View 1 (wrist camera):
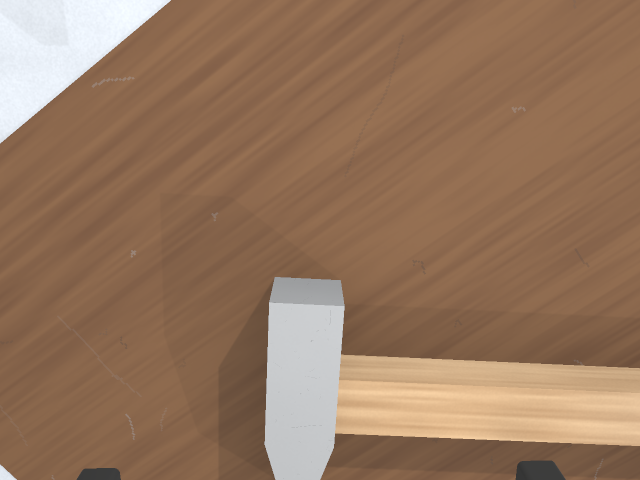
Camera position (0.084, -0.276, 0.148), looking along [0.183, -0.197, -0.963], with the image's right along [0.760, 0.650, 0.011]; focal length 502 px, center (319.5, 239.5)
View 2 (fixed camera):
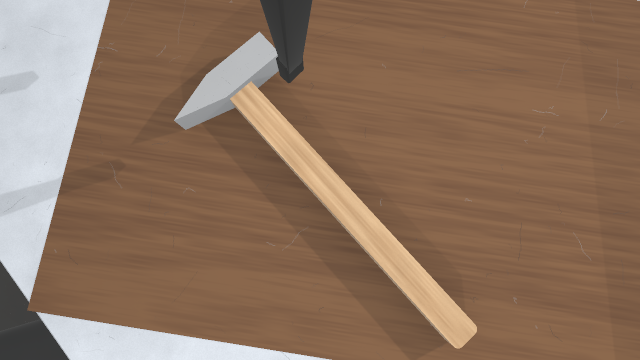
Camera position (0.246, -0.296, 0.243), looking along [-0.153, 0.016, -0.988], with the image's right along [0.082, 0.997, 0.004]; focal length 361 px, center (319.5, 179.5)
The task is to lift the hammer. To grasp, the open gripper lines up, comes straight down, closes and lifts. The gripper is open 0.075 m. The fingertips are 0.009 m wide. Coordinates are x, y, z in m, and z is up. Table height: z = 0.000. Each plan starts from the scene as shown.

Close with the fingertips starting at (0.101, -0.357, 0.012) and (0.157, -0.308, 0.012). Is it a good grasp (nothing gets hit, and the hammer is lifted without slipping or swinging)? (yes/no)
yes

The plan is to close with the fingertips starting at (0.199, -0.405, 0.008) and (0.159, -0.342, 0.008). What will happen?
A finger hits the hammer on the way in.

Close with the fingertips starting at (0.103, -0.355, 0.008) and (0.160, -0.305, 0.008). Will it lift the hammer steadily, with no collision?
Yes.

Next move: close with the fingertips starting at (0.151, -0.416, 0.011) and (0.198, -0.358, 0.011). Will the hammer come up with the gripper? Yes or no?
No

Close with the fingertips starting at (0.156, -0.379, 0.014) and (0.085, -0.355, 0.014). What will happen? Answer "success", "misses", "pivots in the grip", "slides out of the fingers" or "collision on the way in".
collision on the way in

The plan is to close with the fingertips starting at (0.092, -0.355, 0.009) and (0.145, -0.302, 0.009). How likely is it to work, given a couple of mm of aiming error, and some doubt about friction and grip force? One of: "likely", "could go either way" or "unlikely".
likely

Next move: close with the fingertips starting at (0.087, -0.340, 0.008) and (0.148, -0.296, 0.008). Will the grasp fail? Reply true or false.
false

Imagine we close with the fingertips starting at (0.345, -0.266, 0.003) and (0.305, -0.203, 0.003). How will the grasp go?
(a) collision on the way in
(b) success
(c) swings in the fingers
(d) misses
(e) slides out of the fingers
c

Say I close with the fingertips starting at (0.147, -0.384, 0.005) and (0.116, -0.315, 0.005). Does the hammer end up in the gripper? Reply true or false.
false

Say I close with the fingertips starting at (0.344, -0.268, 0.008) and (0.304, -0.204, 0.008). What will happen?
It swings in the fingers, since they grip too far from its center of mass.
